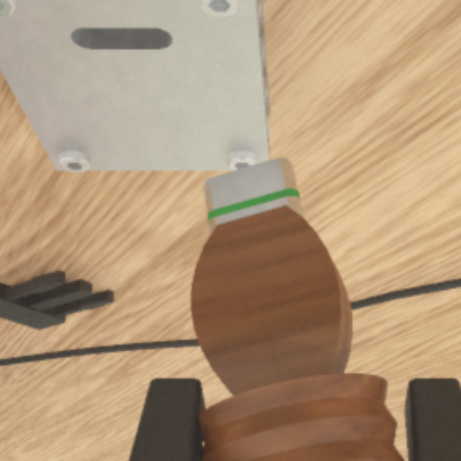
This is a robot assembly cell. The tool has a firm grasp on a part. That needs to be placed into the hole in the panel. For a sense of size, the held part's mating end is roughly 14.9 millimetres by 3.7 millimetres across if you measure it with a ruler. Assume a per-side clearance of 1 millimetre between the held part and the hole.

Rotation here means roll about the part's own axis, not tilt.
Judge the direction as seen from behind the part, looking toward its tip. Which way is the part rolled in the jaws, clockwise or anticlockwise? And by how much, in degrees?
13.3 deg anticlockwise
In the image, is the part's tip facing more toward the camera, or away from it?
away
